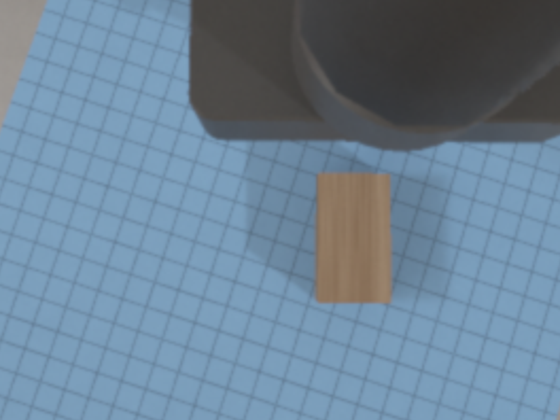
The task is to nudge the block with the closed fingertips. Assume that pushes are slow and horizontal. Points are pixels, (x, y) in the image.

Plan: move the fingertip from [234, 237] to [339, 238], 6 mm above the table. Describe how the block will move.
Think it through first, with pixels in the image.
In the image, it goes mostly right.
The center of mass is at [351, 238].
The push's line passes through the center of mass.
Pushing right, through the center of mass, slides it with almost no turn.
Answer: It slides along with almost no turn.
